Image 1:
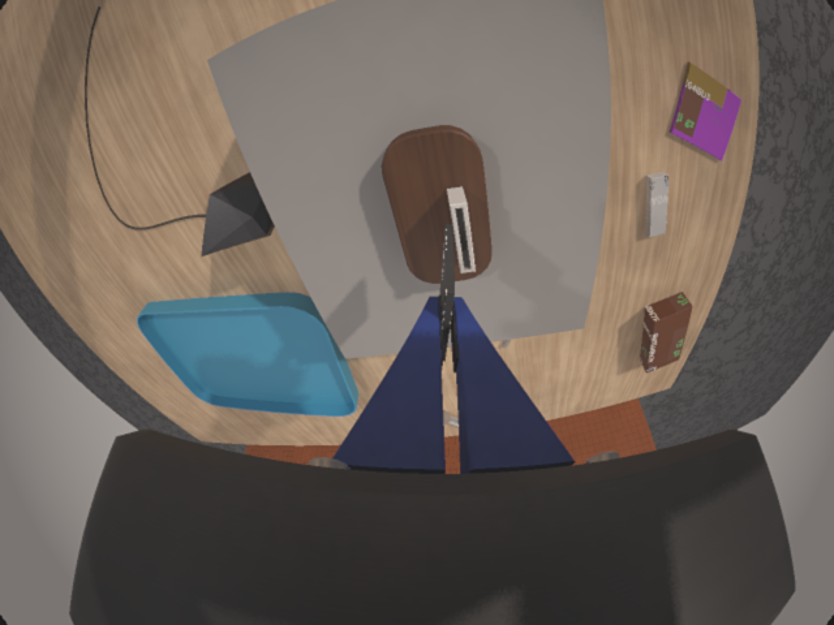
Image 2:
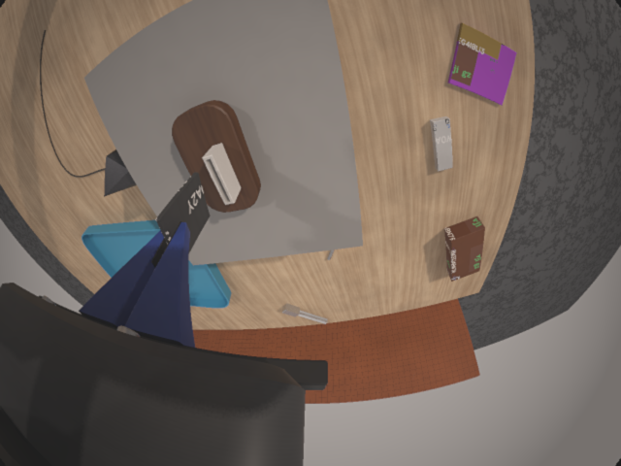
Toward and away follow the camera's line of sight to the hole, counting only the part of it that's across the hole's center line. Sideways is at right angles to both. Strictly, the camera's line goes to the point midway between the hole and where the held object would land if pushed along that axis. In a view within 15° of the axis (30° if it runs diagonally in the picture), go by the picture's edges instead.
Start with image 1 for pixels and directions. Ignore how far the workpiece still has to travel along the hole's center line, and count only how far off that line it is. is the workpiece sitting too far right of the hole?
no
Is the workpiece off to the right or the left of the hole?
It's off to the left.
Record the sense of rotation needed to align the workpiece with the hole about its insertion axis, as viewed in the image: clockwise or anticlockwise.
anticlockwise
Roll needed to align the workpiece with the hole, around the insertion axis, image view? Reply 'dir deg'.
ccw 13
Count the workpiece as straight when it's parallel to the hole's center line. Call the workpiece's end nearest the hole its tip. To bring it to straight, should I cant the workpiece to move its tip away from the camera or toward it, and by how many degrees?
Tip toward the camera, 2°
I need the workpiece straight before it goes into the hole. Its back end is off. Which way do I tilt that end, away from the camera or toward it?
Away from the camera.
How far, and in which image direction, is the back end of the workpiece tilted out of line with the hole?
3° to the left
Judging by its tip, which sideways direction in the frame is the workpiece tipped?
Right
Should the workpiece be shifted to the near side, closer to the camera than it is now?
Yes
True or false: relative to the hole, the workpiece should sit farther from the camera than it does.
False
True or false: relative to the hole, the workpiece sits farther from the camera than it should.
True
